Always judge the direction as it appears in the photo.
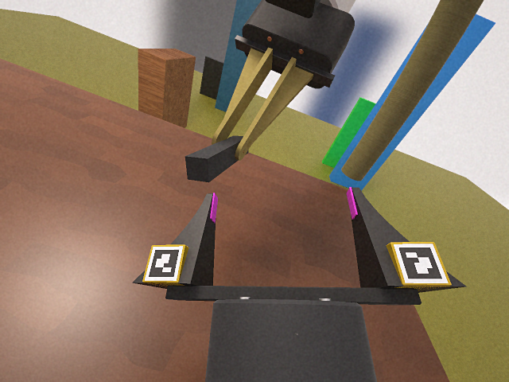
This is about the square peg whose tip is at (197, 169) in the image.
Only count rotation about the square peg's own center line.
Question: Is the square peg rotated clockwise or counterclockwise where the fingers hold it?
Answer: counterclockwise
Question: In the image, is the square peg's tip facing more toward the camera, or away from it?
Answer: toward
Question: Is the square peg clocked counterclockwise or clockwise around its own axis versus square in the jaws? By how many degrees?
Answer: counterclockwise, 19.8°
